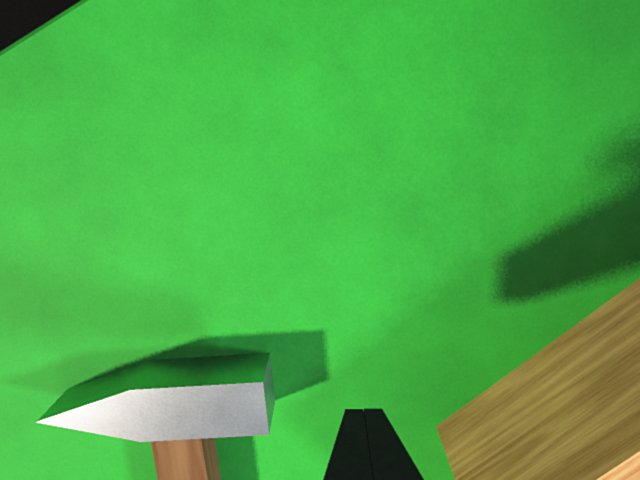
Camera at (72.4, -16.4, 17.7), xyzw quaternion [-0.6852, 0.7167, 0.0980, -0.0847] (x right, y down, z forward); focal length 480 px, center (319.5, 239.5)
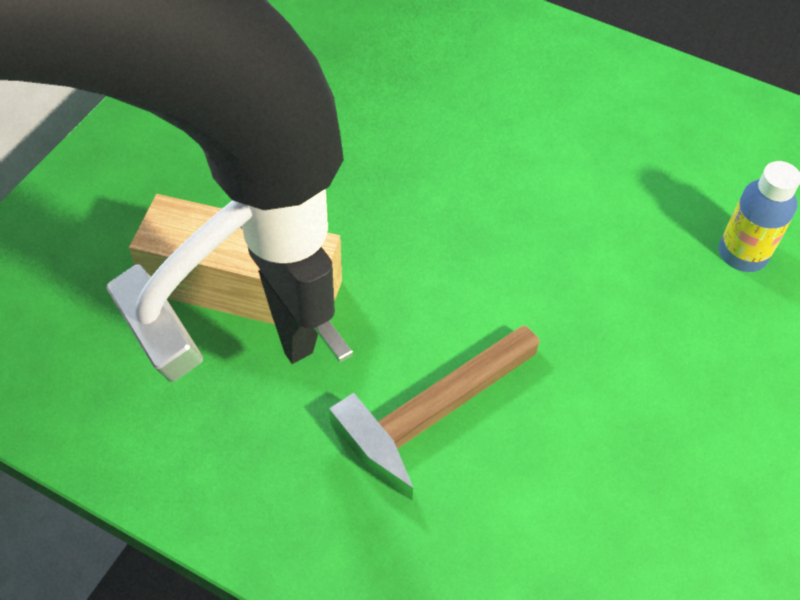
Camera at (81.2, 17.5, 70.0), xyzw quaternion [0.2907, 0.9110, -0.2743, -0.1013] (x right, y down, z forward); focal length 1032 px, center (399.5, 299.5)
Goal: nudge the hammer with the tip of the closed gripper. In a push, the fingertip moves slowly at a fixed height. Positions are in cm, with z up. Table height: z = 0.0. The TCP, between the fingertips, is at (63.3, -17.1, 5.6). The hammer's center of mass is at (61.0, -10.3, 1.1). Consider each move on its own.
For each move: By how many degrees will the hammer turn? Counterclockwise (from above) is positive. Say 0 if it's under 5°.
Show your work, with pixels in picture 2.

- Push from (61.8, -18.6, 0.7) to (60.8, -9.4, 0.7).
Center of mass: (378, 435)
Path: (308, 363) to (387, 445)
Looking along the push, its line passes 0.1 cm left of the center of mass.
That leaves almost no lever to turn it.
Answer: 0

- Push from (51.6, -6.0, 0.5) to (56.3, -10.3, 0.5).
Center of mass: (378, 435)
Path: (513, 416) to (428, 406)
Looking along the push, its line passes 3.2 cm right of the center of mass.
Pushing on the right turns it counterclockwise.
Answer: 21

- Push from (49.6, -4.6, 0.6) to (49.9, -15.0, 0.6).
Center of mass: (378, 435)
Path: (544, 416) to (458, 323)
Looking along the push, its line passes 11.2 cm right of the center of mass.
Pushing on the right turns it counterclockwise.
Answer: 31

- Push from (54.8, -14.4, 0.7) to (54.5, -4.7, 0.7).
Center of mass: (378, 435)
Path: (412, 357) to (493, 448)
Looking along the push, its line passes 6.3 cm left of the center of mass.
Pushing on the left turns it clockwise.
Answer: -50

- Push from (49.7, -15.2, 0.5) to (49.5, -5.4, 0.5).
Center of mass: (378, 435)
Path: (458, 321) to (538, 408)
Looking along the push, its line passes 11.4 cm left of the center of mass.
Pushing on the left turns it clockwise.
Answer: -31

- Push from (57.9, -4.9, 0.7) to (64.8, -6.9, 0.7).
Center of mass: (378, 435)
Path: (456, 470) to (362, 500)
Looking along the push, its line passes 4.3 cm left of the center of mass.
Pushing on the left turns it clockwise.
Answer: -44

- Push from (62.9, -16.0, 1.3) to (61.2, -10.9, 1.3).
Center of mass: (378, 435)
Path: (314, 391) to (371, 430)
Looking along the push, its line passes 0.1 cm right of the center of mass.
That leaves almost no lever to turn it.
Answer: 0

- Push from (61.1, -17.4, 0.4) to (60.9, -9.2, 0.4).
Center of mass: (378, 435)
Path: (324, 372) to (387, 449)
Looking along the push, its line passes 0.1 cm left of the center of mass.
That leaves almost no lever to turn it.
Answer: 0
